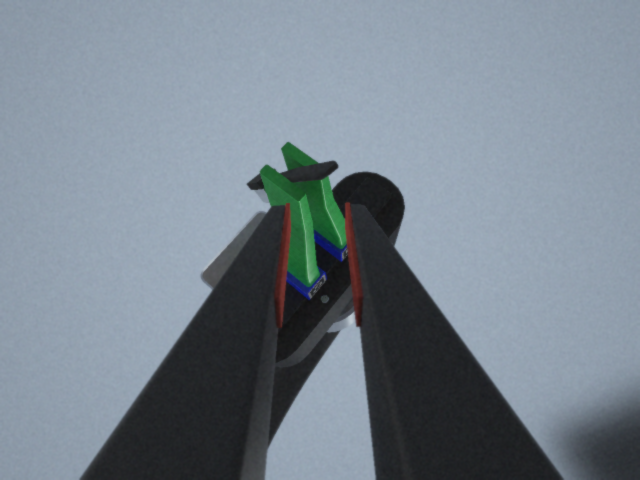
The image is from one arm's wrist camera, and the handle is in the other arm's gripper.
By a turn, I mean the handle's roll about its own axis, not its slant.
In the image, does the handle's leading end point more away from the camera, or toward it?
toward
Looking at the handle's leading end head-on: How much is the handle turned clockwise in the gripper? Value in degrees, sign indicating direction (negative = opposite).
7.7
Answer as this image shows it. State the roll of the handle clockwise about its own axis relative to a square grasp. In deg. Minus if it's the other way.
7.7
